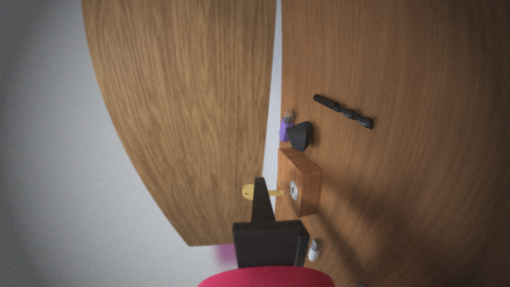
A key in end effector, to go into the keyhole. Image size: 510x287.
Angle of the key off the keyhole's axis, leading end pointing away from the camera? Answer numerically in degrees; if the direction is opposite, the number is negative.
-14
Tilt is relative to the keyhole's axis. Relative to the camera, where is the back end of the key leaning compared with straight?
Away from the camera
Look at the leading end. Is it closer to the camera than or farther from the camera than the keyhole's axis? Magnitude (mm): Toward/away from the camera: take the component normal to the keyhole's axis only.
Unclear from this view: probably between 10.0 mm closer and 4.0 mm farther. I'd look again from closer, or from another side.
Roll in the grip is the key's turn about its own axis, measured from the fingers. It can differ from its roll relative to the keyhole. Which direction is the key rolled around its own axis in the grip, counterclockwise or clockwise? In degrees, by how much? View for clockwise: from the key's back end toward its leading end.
Unclear from this view: probably between 78° clockwise and 13° clockwise. I'd look again from closer, or from another side.
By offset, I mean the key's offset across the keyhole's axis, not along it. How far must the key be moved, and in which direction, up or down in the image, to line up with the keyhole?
1.8 mm up
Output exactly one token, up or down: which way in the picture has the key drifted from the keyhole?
down
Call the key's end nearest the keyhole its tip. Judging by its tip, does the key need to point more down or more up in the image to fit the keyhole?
up
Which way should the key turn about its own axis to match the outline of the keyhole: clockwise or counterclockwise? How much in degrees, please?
Unclear from this view: probably between 8° counterclockwise and 72° counterclockwise. I'd look again from closer, or from another side.
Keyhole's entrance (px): [293, 190]
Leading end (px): [283, 193]
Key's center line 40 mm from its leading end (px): [244, 192]
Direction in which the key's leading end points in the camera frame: [0.99, 0.01, -0.14]
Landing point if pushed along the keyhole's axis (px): [292, 192]
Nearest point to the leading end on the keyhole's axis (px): [283, 191]
